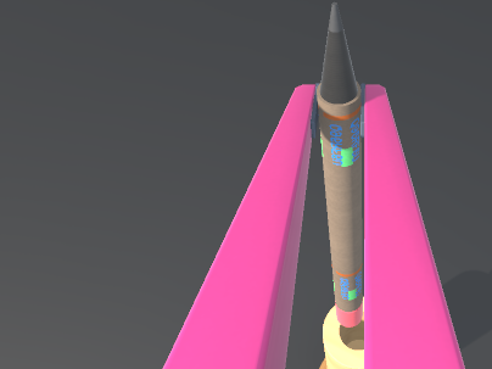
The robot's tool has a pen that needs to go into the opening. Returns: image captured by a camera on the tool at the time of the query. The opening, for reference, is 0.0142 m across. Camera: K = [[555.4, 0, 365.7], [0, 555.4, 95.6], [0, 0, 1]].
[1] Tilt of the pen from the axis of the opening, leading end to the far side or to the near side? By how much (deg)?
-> 0°

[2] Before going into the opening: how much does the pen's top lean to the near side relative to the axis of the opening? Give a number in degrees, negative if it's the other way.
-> 0

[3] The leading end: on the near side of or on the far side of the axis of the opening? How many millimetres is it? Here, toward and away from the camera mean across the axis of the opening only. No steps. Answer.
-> Far side, 1.1 mm

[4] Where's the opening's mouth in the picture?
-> (358, 330)

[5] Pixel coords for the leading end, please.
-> (349, 315)

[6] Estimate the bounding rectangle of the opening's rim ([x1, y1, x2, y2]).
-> [339, 311, 377, 350]

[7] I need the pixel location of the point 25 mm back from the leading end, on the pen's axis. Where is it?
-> (348, 282)

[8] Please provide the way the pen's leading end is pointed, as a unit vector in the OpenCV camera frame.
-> [0.00, 0.70, 0.71]

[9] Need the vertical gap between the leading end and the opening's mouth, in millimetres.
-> 10.9 mm

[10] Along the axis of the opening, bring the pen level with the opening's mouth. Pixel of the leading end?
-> (350, 327)

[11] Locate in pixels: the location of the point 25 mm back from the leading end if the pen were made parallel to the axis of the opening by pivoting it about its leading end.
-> (347, 282)

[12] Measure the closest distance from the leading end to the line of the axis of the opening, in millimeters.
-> 3.2 mm
